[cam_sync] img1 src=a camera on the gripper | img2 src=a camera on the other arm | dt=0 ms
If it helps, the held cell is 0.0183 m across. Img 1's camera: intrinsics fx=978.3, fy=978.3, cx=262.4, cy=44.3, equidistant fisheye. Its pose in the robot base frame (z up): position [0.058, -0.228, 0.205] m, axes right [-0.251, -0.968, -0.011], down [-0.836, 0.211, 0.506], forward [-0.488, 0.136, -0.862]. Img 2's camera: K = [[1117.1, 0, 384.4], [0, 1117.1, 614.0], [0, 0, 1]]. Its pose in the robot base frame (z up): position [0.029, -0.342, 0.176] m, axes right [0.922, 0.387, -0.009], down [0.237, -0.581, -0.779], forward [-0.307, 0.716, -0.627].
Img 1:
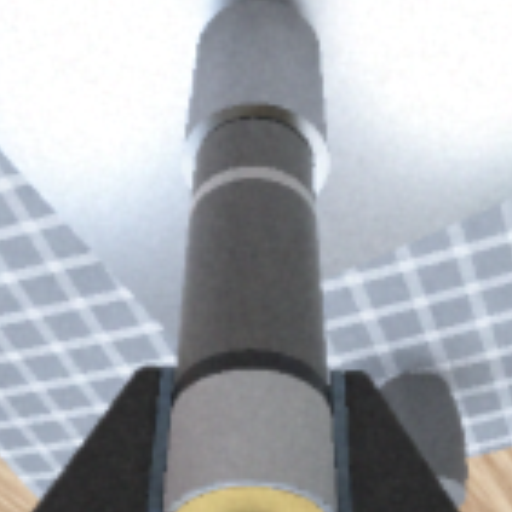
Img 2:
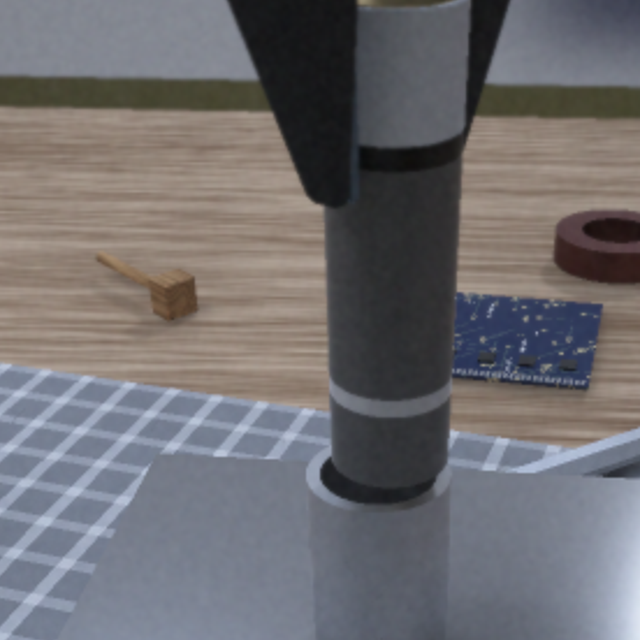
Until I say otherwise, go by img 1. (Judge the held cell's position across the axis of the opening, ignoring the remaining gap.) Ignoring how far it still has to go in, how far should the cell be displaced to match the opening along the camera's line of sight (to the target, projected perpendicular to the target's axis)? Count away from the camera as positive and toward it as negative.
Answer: +2.1 mm
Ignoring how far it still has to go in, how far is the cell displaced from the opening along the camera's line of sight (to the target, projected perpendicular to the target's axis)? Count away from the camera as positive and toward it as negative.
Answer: -2.1 mm
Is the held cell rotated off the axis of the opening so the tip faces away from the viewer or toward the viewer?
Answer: away
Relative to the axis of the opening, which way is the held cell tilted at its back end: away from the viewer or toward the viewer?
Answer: toward
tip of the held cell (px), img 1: (253, 167)
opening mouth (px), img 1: (255, 164)
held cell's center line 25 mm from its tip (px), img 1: (252, 277)
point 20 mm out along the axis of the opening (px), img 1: (252, 250)
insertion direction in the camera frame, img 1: [0.01, -0.51, 0.86]
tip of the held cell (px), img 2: (389, 457)
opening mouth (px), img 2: (378, 472)
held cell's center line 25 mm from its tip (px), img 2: (391, 307)
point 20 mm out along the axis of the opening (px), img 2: (377, 356)
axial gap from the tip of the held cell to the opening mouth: 3.4 mm
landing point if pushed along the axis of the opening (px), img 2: (390, 475)
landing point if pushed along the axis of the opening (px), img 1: (253, 153)
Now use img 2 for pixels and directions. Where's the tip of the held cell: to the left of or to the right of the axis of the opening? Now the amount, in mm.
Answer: 1.8 mm right
